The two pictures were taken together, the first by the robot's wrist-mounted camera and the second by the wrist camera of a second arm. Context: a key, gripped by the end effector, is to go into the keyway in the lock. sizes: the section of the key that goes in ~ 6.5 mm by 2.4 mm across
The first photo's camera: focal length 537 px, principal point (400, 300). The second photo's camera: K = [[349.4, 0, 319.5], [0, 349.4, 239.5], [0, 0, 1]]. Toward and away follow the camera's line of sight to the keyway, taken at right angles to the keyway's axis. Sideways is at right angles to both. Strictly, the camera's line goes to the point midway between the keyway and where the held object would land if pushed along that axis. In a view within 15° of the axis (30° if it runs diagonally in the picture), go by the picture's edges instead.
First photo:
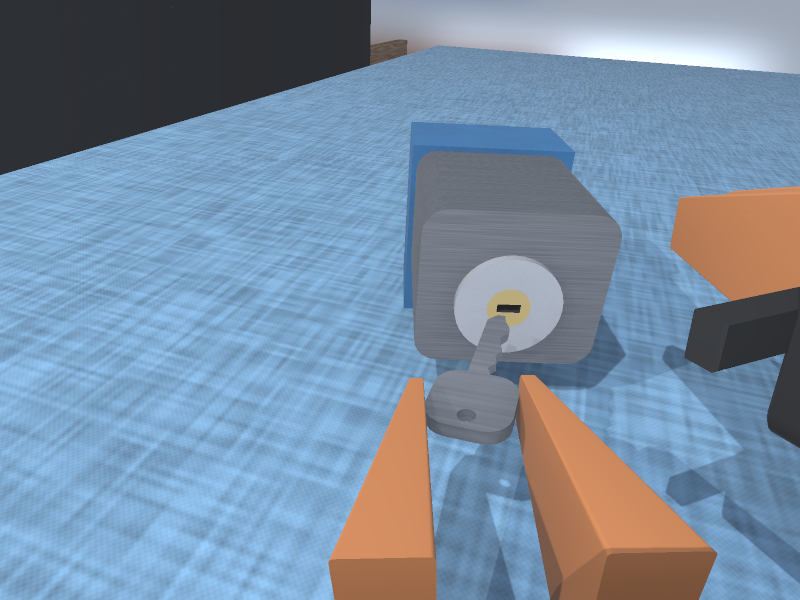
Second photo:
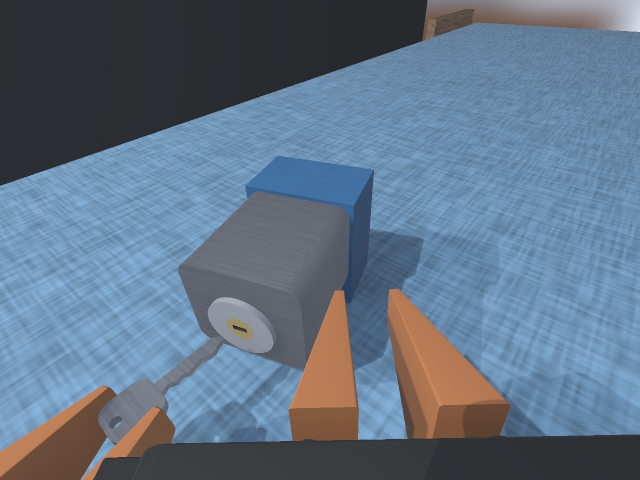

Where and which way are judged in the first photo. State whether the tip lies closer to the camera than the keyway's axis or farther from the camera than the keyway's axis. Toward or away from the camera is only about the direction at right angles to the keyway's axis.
Closer
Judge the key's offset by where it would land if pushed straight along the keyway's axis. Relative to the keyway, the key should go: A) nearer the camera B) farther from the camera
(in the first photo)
B
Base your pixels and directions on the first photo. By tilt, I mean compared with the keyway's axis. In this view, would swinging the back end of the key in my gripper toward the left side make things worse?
Yes
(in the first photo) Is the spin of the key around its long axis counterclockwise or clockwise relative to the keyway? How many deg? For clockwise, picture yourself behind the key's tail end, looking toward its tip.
Counterclockwise, 5°
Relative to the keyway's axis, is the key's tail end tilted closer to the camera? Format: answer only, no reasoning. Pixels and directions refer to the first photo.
Yes
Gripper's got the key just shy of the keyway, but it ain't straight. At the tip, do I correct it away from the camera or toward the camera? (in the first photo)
Toward
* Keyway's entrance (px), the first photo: (508, 308)
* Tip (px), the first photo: (501, 319)
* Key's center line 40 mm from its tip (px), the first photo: (469, 412)
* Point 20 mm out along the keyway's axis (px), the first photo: (522, 349)
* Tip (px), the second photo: (222, 339)
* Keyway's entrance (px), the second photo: (239, 328)
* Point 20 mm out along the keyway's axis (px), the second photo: (211, 370)
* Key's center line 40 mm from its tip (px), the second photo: (126, 417)
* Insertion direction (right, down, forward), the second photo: [0.36, -0.59, 0.72]
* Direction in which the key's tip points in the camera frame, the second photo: [0.64, -0.49, 0.59]
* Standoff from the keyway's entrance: 7.3 mm
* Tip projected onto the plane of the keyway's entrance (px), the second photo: (232, 325)
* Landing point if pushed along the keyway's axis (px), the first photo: (497, 305)
